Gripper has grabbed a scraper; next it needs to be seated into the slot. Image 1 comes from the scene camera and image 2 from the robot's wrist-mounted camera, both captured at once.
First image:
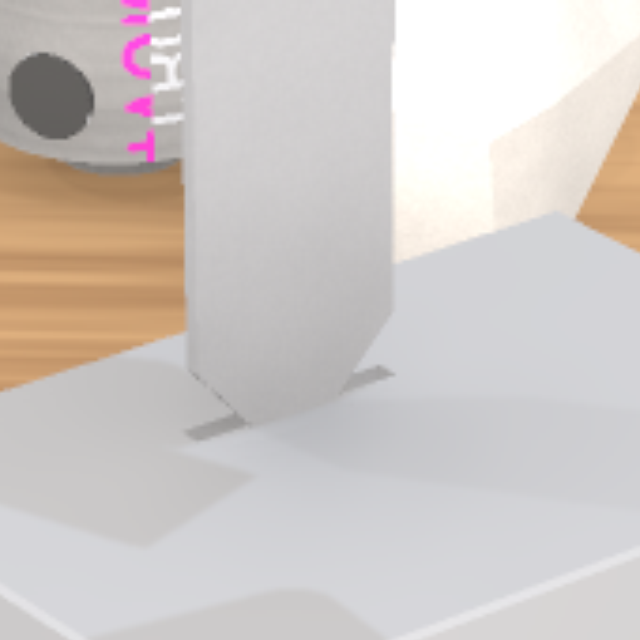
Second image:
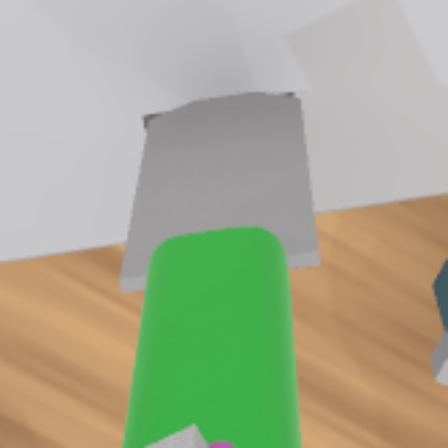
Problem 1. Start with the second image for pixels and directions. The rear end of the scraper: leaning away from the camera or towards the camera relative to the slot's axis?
towards
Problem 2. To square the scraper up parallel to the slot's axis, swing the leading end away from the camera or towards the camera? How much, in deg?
towards, 2°
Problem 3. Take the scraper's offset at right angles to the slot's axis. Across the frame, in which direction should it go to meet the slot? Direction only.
left
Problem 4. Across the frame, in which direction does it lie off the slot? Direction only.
right
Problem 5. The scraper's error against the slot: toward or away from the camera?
Toward
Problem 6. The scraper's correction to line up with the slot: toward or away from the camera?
Away
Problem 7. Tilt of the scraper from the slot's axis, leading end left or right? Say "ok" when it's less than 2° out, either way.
ok
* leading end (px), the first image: (291, 412)
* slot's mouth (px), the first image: (290, 402)
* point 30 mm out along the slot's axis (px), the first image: (283, 123)
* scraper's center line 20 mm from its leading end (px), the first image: (290, 229)
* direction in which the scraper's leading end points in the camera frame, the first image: [-0.04, 0.84, 0.54]
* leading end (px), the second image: (226, 98)
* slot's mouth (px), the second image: (219, 111)
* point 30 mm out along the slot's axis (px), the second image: (217, 183)
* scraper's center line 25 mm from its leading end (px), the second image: (224, 151)
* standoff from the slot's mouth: 0 mm
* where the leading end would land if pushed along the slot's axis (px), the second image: (226, 98)
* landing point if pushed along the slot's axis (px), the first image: (291, 414)
